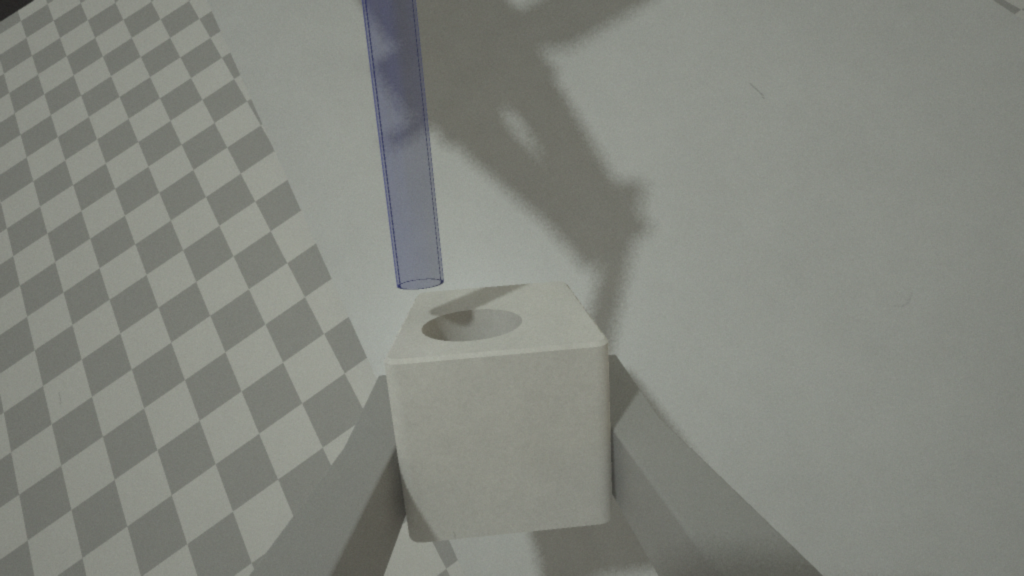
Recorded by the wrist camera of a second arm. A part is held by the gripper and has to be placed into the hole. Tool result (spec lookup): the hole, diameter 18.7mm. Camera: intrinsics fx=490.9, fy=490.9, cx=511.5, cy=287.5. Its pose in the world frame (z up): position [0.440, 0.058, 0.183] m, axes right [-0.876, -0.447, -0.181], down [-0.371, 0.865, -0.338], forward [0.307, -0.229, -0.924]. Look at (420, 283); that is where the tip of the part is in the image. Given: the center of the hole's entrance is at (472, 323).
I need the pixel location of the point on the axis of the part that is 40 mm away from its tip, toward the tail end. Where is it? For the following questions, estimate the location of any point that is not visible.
(395, 55)
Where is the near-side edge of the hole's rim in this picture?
(476, 340)
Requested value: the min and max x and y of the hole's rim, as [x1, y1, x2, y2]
[421, 309, 522, 341]
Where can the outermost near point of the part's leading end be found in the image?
(420, 289)
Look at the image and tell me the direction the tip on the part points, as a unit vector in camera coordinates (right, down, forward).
[0.06, 0.97, 0.24]
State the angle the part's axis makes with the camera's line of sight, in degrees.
77.8°
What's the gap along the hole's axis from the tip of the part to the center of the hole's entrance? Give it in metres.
0.0074 m
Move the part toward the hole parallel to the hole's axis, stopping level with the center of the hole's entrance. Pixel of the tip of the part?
(425, 321)
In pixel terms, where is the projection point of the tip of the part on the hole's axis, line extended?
(468, 284)
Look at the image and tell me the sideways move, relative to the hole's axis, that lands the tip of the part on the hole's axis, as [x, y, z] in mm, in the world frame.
[-9.5, -3.2, 1.6]
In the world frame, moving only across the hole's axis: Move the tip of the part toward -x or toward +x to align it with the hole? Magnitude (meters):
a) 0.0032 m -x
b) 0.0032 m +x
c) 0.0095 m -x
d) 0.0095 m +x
c
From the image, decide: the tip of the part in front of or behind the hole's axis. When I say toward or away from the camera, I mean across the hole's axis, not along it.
behind
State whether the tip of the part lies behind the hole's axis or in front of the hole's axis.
behind
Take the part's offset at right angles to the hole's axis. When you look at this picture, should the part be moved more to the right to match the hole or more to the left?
right
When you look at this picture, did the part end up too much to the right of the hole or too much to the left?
left
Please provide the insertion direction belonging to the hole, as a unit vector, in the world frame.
[-0.35, 0.75, -0.56]
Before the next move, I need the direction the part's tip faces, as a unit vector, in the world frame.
[-0.34, 0.76, -0.56]
